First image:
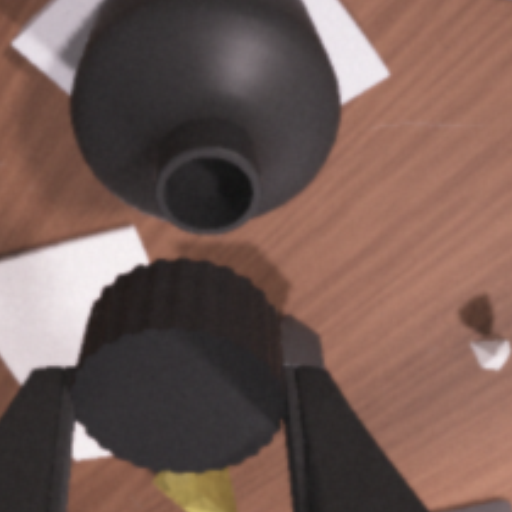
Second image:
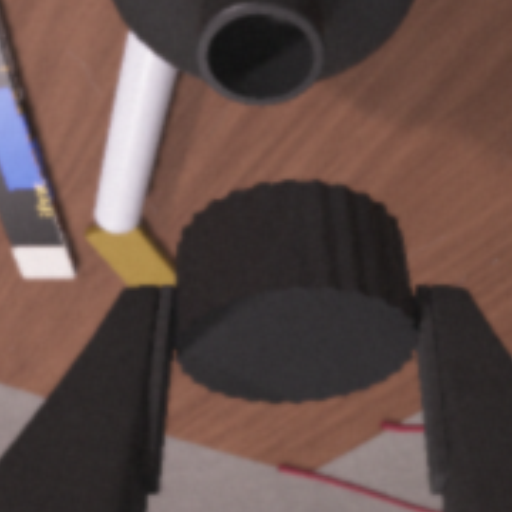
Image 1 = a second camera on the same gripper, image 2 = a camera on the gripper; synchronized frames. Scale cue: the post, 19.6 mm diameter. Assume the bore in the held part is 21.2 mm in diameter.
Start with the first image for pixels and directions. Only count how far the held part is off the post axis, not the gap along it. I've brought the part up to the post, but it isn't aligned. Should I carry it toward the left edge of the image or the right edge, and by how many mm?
The right edge, 4.0 mm

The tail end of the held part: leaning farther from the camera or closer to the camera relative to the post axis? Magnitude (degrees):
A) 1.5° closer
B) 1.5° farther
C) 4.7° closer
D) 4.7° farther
C

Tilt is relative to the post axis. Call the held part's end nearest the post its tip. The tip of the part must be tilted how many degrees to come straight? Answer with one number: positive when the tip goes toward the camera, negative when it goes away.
+4.7°

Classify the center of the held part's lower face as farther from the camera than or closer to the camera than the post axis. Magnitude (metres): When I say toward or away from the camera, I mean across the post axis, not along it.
0.0016 m closer
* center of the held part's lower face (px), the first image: [183, 337]
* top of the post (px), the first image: [208, 194]
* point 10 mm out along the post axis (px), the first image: [209, 227]
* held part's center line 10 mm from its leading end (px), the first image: [179, 389]
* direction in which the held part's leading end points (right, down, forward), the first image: [0.06, -0.73, 0.68]
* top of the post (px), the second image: [260, 57]
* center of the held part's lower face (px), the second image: [290, 252]
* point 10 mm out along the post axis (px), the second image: [259, 99]
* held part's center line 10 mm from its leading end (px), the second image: [295, 326]
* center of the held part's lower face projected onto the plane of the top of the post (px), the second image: [287, 65]
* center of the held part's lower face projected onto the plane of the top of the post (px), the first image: [186, 187]

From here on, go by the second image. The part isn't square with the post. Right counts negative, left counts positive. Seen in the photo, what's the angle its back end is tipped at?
-2.6°

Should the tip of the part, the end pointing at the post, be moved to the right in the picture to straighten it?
Yes
